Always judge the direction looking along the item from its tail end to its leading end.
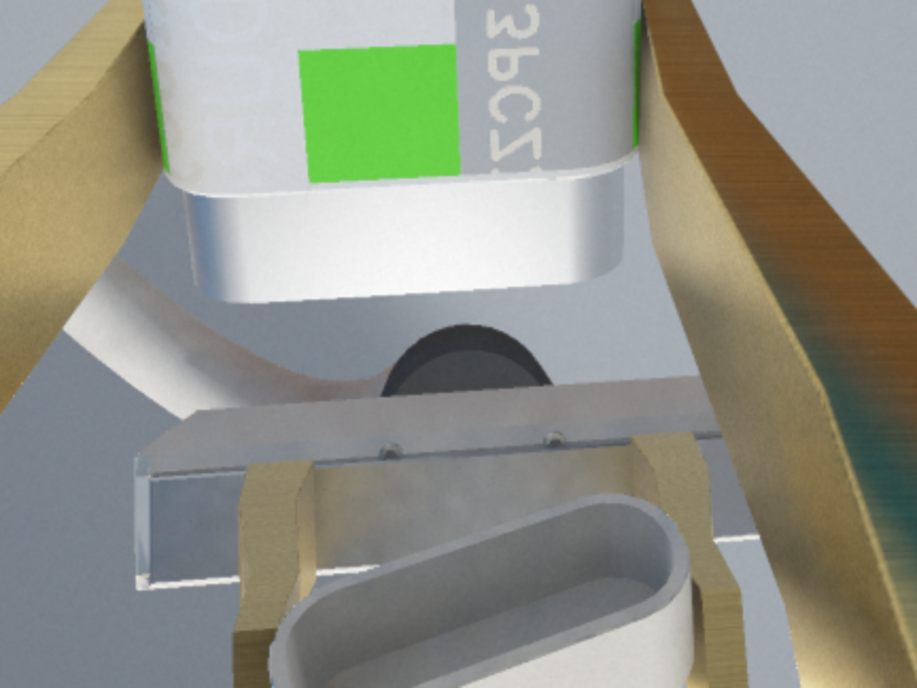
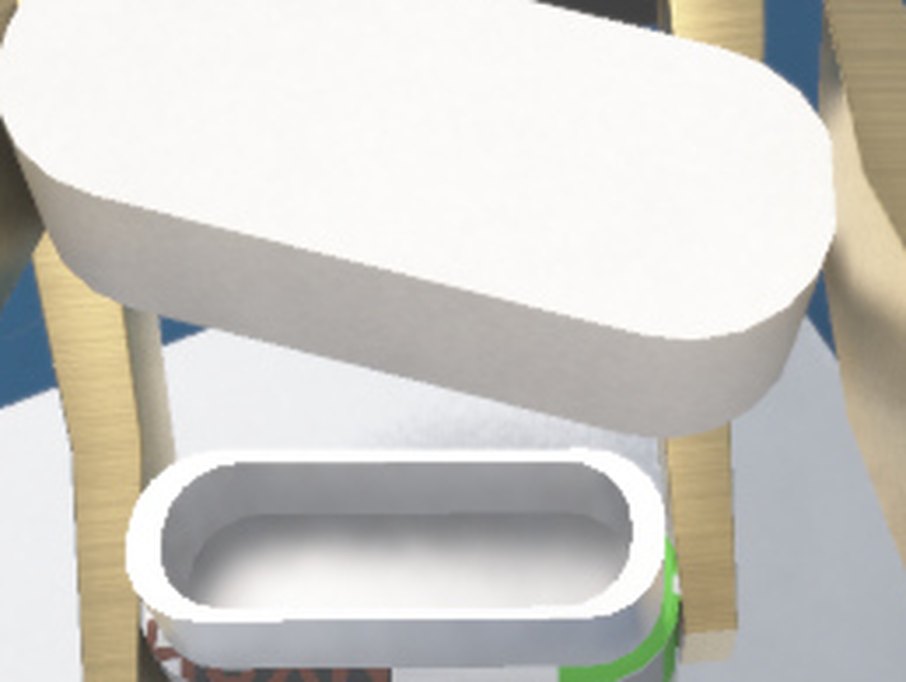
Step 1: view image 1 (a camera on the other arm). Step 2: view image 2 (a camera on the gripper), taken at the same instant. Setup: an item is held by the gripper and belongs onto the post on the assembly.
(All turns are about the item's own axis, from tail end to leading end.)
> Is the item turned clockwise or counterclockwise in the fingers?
clockwise
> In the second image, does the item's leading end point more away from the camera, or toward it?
away
